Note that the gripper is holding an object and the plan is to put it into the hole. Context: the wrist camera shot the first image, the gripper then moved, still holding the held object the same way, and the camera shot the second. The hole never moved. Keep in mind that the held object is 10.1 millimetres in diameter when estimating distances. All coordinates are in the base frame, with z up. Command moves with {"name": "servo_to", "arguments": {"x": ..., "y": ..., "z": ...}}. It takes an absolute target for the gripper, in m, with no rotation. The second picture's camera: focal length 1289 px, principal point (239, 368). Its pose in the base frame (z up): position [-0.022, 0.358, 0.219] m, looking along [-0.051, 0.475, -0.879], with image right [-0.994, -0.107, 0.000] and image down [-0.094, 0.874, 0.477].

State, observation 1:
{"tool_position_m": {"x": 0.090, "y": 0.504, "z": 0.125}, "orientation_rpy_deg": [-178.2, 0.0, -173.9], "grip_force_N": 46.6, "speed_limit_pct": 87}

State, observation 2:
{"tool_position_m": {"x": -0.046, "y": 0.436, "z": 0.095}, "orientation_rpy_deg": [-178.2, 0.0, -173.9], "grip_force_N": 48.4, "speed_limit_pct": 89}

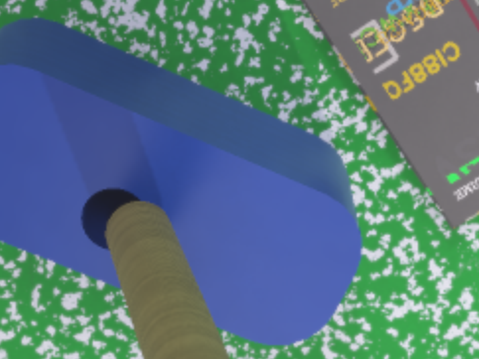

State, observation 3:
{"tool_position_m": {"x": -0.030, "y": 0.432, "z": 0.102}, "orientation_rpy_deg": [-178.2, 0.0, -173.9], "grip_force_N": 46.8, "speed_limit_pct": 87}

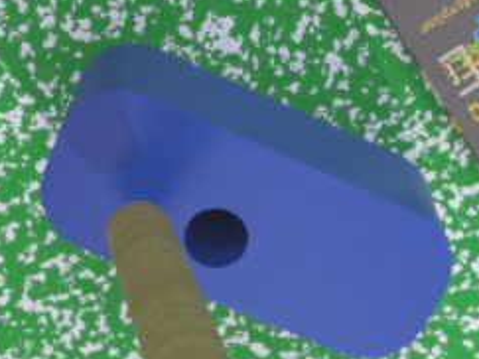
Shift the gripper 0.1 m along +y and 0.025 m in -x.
{"name": "servo_to", "arguments": {"x": -0.055, "y": 0.532, "z": 0.102}}

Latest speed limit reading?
87%

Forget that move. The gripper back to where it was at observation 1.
{"name": "servo_to", "arguments": {"x": 0.090, "y": 0.504, "z": 0.125}}
